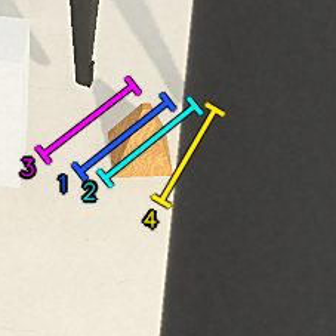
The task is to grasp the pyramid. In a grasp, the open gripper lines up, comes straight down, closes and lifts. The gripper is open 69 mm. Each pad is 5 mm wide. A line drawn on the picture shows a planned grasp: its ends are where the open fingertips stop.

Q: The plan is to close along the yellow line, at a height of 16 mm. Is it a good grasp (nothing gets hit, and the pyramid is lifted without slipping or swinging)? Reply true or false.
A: false
